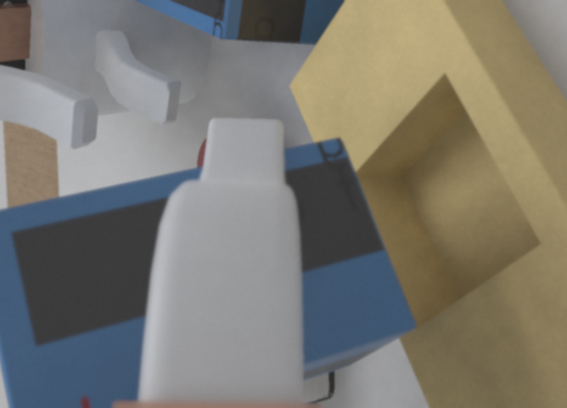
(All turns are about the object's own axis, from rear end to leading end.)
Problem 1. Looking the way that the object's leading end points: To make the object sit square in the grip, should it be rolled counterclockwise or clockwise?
Counterclockwise
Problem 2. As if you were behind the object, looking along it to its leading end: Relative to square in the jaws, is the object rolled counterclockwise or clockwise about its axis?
Clockwise
